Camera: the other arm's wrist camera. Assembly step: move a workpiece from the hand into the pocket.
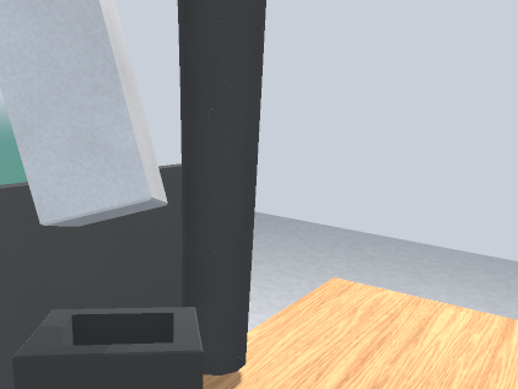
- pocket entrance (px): [118, 327]
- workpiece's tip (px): [110, 214]
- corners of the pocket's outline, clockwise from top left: [71, 314], [173, 312], [174, 342], [50, 346]
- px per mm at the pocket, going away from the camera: 1.2
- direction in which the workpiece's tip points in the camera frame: [0.23, 0.96, 0.12]
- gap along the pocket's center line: 25.3 mm
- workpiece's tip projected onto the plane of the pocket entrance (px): [114, 324]
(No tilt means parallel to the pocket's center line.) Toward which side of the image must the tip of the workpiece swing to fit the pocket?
Left
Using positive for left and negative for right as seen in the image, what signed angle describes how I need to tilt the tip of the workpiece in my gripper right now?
13°
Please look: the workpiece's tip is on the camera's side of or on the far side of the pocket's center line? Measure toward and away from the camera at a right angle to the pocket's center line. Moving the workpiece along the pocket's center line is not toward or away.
far side
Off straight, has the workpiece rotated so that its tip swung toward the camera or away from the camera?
Toward the camera
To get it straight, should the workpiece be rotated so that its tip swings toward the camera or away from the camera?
Away from the camera
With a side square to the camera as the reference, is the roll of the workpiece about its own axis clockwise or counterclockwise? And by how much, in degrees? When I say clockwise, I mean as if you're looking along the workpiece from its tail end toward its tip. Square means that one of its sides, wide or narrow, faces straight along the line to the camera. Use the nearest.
clockwise, 13°
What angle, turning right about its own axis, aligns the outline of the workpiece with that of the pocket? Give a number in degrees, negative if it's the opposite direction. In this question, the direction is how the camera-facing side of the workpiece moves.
+7
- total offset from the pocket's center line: 2.5 mm
